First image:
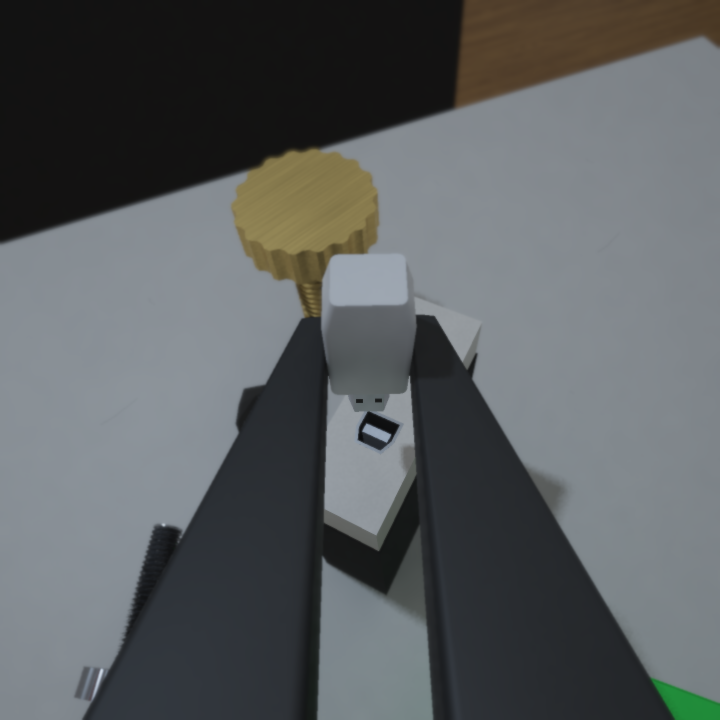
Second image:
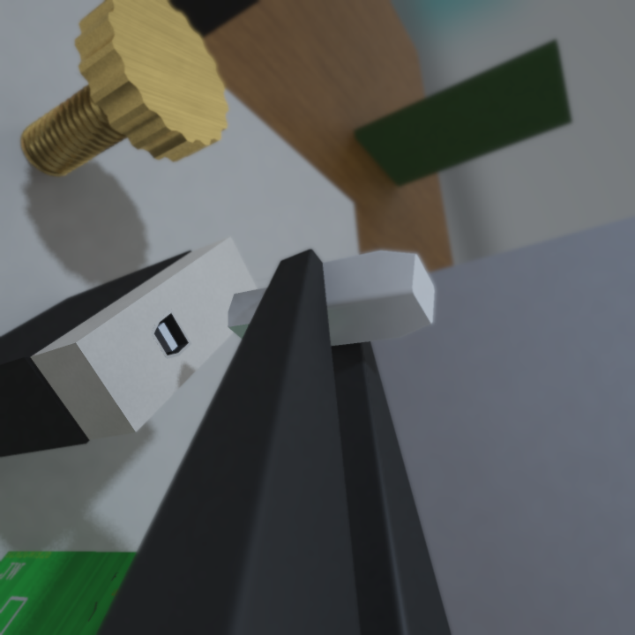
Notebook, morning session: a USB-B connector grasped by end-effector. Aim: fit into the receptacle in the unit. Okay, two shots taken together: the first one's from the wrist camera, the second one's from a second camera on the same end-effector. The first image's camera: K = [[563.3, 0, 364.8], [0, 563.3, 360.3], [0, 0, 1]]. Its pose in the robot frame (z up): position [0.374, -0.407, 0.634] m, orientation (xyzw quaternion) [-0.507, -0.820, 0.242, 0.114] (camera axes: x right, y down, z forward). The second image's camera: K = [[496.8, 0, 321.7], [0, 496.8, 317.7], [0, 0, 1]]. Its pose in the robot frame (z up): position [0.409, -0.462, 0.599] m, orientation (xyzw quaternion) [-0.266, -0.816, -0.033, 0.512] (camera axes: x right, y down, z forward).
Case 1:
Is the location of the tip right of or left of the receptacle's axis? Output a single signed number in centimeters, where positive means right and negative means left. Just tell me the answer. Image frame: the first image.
-0.08
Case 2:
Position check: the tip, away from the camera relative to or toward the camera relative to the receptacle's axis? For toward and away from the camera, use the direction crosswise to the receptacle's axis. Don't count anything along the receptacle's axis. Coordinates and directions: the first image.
Toward
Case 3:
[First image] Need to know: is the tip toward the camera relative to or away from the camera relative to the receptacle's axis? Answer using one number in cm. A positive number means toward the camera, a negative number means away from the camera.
0.14
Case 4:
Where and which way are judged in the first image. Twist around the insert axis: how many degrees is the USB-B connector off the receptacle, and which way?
28°, counterclockwise
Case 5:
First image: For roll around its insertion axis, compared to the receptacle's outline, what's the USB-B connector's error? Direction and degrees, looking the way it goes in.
Counterclockwise 28°
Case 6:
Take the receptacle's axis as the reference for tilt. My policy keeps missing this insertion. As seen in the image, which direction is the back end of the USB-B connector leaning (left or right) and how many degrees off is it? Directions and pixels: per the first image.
Right, 2 degrees
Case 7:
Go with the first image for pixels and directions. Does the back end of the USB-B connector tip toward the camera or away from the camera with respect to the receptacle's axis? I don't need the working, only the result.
Toward
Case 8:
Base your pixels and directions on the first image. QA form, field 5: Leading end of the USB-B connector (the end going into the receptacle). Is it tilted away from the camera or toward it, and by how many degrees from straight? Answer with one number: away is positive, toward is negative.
4°
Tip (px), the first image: [368, 394]
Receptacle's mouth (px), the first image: [376, 431]
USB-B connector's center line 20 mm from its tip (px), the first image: [368, 346]
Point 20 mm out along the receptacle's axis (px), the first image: [372, 391]
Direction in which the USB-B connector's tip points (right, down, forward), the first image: [0.01, 0.45, 0.89]
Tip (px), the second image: [239, 319]
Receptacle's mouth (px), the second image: [170, 336]
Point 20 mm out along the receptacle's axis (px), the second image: [238, 316]
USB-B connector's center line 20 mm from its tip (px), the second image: [324, 305]
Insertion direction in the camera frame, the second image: [-0.85, 0.22, 0.47]
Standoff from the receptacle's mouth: 2.14 cm
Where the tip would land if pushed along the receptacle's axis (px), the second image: [166, 340]
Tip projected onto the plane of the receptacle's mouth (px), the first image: [373, 437]
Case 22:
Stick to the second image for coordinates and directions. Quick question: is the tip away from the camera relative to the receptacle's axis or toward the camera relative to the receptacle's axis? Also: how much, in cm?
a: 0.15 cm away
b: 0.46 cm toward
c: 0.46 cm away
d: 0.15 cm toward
d
